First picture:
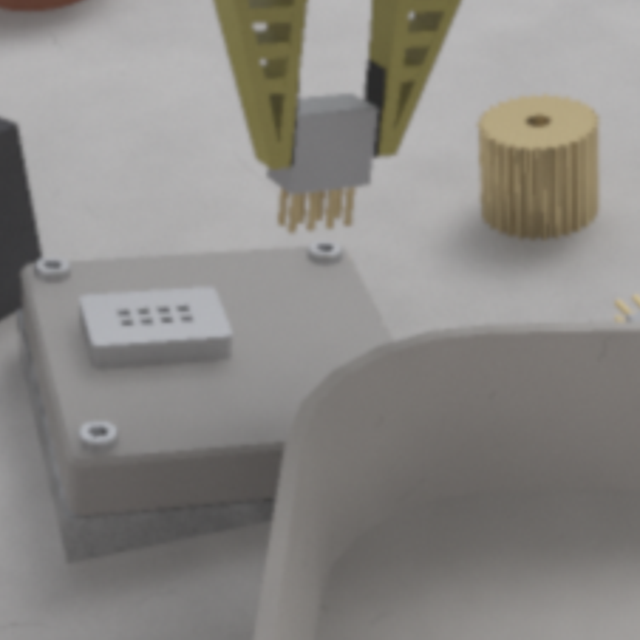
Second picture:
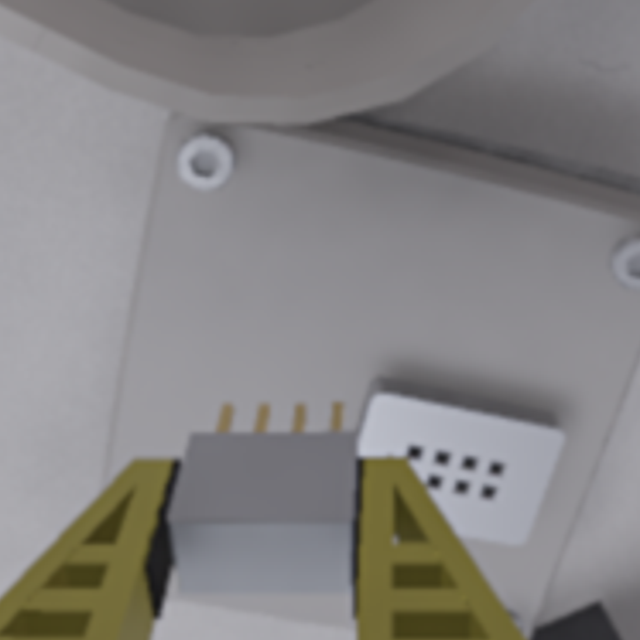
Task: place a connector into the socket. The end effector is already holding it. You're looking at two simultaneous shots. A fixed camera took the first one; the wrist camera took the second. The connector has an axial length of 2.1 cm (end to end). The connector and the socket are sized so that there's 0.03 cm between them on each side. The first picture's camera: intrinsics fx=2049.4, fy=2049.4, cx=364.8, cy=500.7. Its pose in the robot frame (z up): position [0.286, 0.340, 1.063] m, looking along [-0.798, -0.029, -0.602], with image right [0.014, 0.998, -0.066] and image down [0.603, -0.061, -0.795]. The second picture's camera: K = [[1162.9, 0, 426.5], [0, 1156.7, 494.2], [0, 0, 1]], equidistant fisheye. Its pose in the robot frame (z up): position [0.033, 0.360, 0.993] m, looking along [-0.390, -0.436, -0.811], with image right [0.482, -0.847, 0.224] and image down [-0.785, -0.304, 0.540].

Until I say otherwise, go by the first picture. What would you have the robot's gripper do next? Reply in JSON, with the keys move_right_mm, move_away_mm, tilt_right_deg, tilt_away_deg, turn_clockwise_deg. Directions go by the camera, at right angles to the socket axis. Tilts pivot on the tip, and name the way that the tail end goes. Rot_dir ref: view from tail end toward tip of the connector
{"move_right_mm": -26.4, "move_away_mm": 9.1, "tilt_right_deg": -2, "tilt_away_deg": -6, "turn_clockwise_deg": 15}
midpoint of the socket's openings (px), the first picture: x=155, y=315
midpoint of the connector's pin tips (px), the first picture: x=314, y=225
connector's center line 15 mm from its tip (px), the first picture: x=322, y=138
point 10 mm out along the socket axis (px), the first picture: x=155, y=264
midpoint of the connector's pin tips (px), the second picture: x=284, y=423
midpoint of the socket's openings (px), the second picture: x=452, y=473
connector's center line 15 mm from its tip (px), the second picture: x=269, y=517
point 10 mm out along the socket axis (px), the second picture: x=462, y=516
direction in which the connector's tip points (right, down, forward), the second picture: [-0.02, -0.59, 0.81]
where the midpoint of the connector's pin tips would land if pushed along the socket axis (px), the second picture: x=287, y=326
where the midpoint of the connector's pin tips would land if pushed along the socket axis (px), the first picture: x=307, y=348
